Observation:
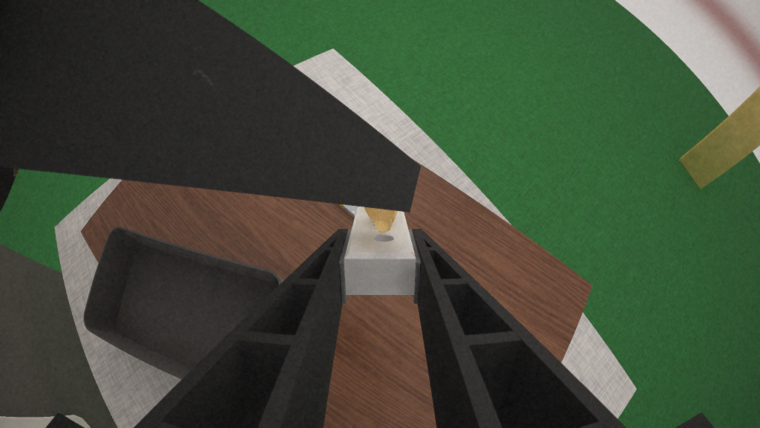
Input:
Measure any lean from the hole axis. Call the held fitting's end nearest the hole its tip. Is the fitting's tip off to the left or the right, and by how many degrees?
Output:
The right, 9°
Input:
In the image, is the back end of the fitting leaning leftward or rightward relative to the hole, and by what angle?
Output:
Leftward, 9°
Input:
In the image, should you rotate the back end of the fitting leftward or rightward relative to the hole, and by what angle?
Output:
Rightward, 9°
